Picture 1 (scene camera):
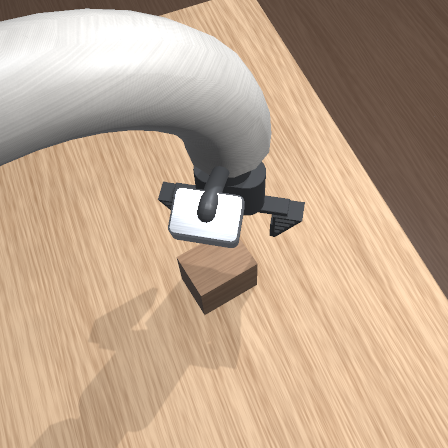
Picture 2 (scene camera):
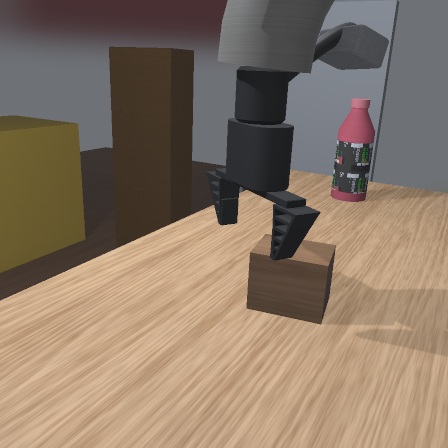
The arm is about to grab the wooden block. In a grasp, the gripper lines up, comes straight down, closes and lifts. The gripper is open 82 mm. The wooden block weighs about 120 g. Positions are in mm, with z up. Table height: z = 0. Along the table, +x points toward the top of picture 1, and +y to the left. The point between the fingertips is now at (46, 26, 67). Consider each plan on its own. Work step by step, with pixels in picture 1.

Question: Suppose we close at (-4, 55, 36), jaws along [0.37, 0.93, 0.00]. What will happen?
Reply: Open fingertips: (170, 266) and (242, 291)
Their height above the table: 36 mm
Way in: clear.
The fingers overlap it by 19 mm from their tips.
Width at the pads: 67 mm
Once gripped, the pads press on it about 15° from head-on.
Weight: about 120 g
Center of mass: (218, 271), 18 mm horizontally from the middle of where it's gripped
The pads can hold that.
Answer: It's held firmly, and lifts cleanly.

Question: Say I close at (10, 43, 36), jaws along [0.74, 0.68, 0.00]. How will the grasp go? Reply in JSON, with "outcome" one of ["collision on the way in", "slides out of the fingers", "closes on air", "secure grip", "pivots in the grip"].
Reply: Open fingertips: (192, 241) and (243, 292)
Their height above the table: 36 mm
Way in: clear.
The fingers overlap it by 20 mm from their tips.
Width at the pads: 55 mm
Once gripped, the pads press on it about 10° from head-on.
Weight: about 120 g
Center of mass: (218, 271), 1 mm horizontally from the middle of where it's gripped
The pads can hold that.
Answer: {"outcome": "secure grip"}

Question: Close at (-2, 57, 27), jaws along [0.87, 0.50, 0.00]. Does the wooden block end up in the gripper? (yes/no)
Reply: Open fingertips: (186, 251) and (223, 311)
Their height above the table: 27 mm
Way in: clear.
The fingers overlap it by 29 mm from their tips.
Width at the pads: 51 mm
Once gripped, the pads press on it head-on.
Weight: about 120 g
Center of mass: (218, 271), 18 mm horizontally from the middle of where it's gripped
The pads can hold that.
Answer: yes

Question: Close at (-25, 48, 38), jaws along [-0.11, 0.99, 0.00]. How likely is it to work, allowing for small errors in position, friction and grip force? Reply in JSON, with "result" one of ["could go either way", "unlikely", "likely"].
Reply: Open fingertips: (172, 300) and (250, 291)
Their height above the table: 38 mm
Way in: clear.
The fingers overlap it by 18 mm from their tips.
They meet a corner or a slope.
That's too steep for friction to hold.
Answer: {"result": "unlikely"}

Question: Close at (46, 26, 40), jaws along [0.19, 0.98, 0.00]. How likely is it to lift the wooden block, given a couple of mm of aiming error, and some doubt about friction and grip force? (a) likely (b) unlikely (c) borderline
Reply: Open fingertips: (195, 229) and (269, 240)
Their height above the table: 40 mm
Way in: clear.
The fingers overlap it by 15 mm from their tips.
They meet a corner or a slope.
That's too steep for friction to hold.
Answer: b
